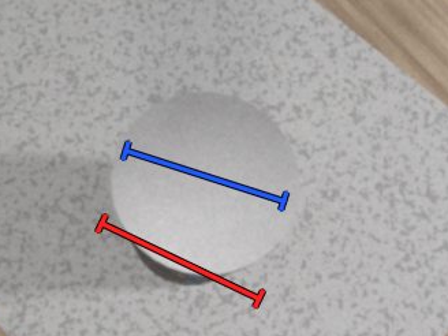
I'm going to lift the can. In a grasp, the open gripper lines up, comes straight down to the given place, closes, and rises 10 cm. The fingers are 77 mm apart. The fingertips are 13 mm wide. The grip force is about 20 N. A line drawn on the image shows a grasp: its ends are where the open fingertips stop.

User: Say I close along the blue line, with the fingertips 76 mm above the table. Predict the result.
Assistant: It's held firmly, and lifts cleanly.
